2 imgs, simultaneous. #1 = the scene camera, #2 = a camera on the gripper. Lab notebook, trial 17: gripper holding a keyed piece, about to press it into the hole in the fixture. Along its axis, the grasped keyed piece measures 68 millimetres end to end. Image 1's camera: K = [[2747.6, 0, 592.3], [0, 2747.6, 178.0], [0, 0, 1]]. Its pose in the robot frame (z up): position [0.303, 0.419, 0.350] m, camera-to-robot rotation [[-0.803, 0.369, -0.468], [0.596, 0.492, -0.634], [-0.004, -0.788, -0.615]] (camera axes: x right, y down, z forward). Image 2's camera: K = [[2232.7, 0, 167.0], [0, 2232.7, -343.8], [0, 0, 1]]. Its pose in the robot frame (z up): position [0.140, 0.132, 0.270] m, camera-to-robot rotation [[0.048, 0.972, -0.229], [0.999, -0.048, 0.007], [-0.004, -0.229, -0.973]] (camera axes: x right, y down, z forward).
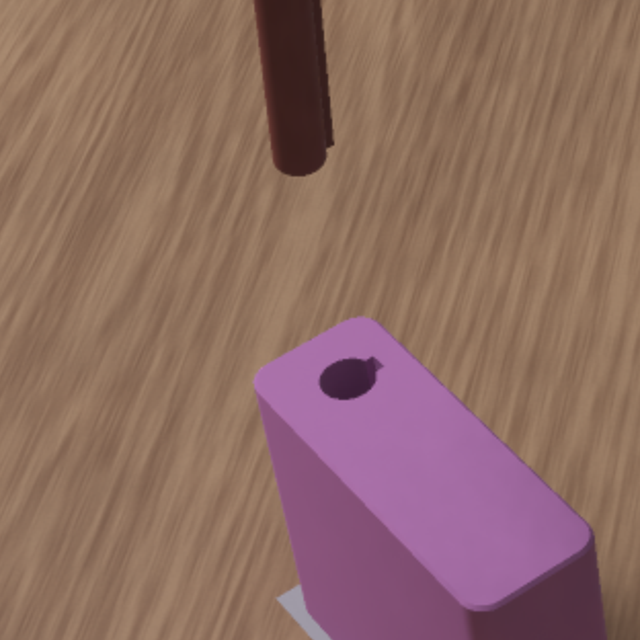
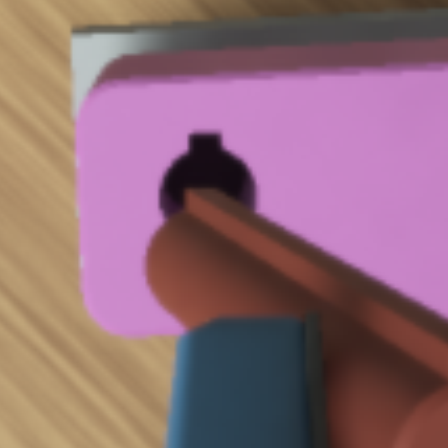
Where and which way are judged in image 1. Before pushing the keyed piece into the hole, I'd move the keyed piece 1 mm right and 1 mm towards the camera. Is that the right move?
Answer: Not yet. Tilt the keyed piece's rear end 3° left and 9° away from the camera, pivoting on its leading end. Twist it 3° counterclockwise, as seen from its rear end. Then make that move, and guide it straight in.
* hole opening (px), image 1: (347, 378)
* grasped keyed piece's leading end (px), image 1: (299, 158)
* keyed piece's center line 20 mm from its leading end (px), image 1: (289, 65)
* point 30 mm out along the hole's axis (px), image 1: (320, 240)
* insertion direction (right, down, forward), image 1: [0.08, 0.75, 0.66]
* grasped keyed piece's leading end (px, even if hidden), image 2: (198, 263)
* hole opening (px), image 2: (208, 197)
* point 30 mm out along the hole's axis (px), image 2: (215, 237)
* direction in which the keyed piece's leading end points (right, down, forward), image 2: [-0.17, 0.13, 0.98]
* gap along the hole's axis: 45 mm
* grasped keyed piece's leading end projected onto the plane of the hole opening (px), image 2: (191, 196)
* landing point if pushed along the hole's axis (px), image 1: (343, 373)
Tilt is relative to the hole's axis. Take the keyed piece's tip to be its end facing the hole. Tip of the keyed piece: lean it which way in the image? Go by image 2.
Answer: Right
